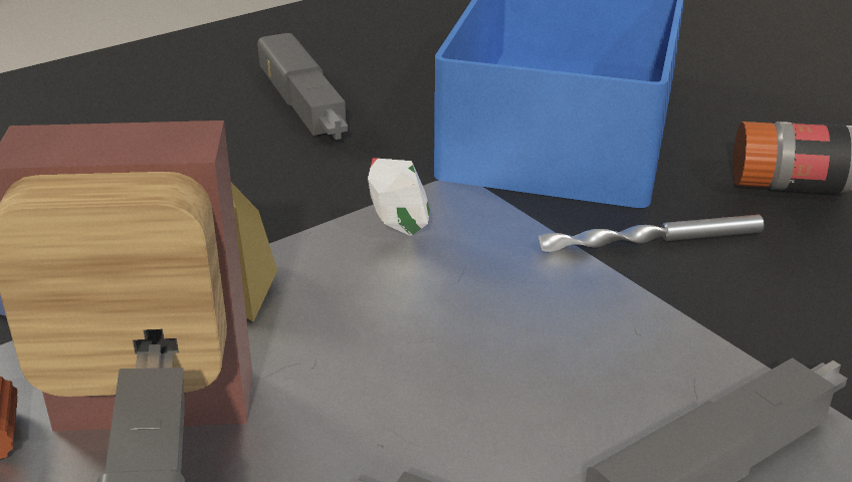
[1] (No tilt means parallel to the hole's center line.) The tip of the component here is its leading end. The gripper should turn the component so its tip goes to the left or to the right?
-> So the tip goes to the right.
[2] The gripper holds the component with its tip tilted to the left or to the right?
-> The tip is tilted to the left.
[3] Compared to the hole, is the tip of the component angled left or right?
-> Left.
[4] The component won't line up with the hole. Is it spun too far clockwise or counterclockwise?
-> It's spun 6° too far clockwise.
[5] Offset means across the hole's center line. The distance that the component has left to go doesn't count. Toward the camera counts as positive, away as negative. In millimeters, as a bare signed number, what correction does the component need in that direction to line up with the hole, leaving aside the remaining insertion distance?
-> 2
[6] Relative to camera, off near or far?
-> Far
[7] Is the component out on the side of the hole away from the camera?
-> Yes
